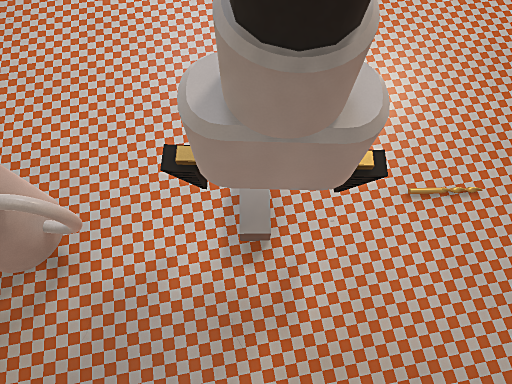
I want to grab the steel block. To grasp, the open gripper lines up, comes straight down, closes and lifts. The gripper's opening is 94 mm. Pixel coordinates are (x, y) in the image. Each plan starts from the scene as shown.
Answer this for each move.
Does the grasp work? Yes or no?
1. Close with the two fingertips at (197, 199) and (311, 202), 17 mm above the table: Yes
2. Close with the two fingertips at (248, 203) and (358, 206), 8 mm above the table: No
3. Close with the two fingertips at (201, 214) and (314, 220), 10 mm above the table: Yes
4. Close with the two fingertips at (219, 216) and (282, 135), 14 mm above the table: No
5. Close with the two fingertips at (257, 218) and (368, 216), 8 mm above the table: No
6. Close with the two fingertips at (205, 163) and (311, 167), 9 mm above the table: No
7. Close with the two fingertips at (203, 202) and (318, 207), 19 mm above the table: Yes
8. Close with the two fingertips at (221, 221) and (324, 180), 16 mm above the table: Yes
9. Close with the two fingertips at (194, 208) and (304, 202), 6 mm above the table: Yes
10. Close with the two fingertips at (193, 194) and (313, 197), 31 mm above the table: No
